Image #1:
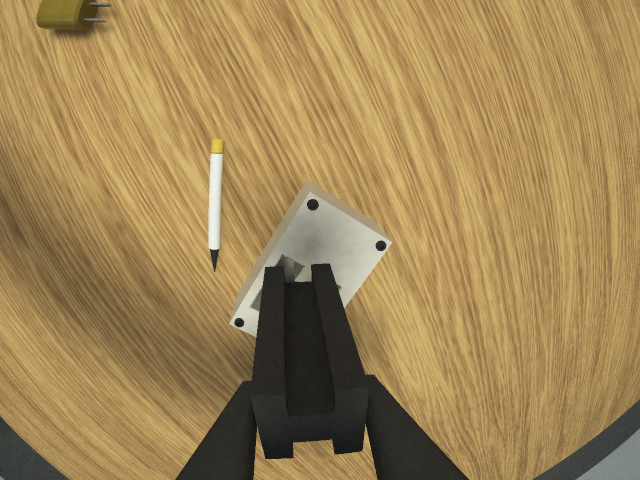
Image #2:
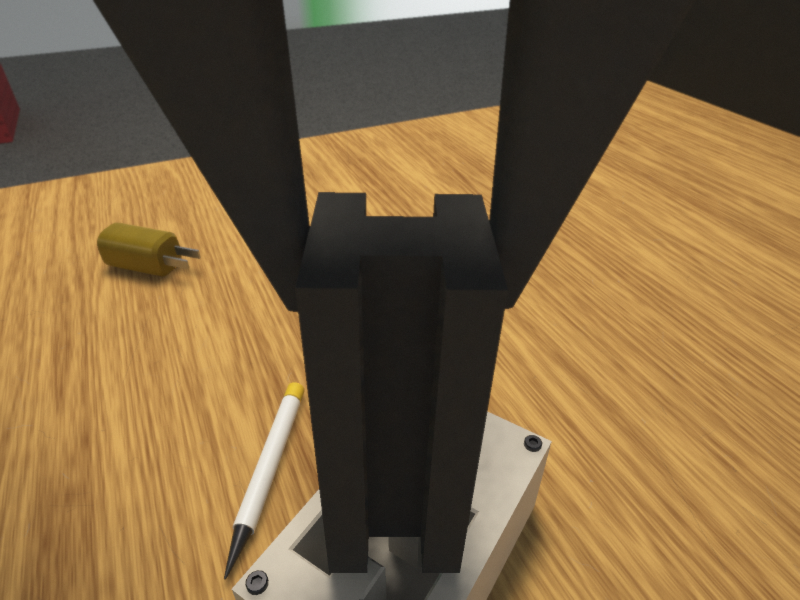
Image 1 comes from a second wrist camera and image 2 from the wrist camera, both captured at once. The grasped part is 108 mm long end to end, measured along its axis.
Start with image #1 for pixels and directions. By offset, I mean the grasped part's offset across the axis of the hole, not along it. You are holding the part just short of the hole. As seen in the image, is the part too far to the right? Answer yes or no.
Yes
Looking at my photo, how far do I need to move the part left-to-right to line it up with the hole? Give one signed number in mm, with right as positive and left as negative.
-2.7 mm
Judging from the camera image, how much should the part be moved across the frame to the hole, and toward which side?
2.7 mm toward the left
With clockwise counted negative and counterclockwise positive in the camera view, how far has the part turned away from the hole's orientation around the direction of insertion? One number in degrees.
+34°
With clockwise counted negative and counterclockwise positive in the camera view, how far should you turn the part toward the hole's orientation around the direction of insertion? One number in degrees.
-34°
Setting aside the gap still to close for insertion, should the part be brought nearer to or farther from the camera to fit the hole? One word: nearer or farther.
farther
